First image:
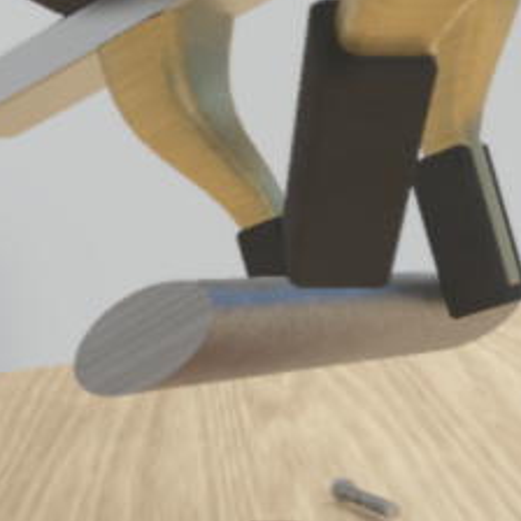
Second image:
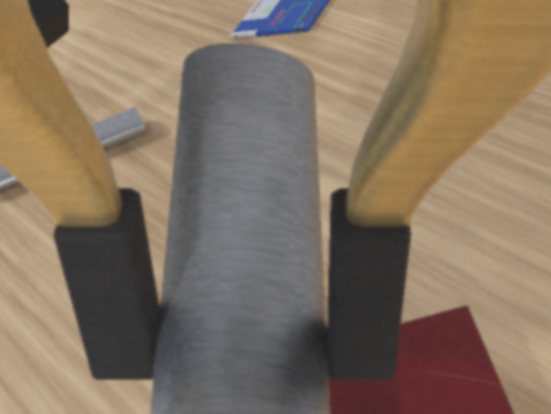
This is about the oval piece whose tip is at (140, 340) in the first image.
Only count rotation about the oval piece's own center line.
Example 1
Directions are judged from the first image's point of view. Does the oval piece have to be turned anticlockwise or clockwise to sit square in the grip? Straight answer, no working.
Clockwise
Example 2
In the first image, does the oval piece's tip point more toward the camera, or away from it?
Toward
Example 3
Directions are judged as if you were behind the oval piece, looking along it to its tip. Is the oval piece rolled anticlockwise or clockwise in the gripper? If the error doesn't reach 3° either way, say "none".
Clockwise
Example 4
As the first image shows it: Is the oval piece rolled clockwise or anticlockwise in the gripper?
Anticlockwise
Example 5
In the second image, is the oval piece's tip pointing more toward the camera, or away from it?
Away
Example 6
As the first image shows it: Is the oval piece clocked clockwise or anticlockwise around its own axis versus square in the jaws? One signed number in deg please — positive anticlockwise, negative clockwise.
9
